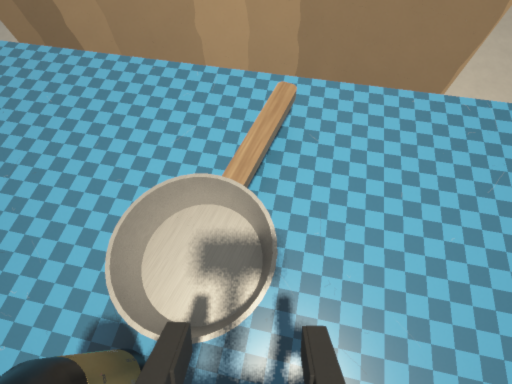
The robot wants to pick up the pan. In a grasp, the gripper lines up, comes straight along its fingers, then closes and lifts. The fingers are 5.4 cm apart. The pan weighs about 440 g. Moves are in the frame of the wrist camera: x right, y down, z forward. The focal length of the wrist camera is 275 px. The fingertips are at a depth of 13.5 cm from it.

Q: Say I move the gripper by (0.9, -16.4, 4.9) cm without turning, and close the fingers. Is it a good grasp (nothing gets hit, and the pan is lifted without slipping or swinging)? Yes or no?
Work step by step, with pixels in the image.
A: Open fingertips: (221, 55) and (302, 55)
Their height above the table: 13.0 cm
Way in: clear.
Between the pads: nothing. They close 11.2 cm to the side of it.
Answer: No
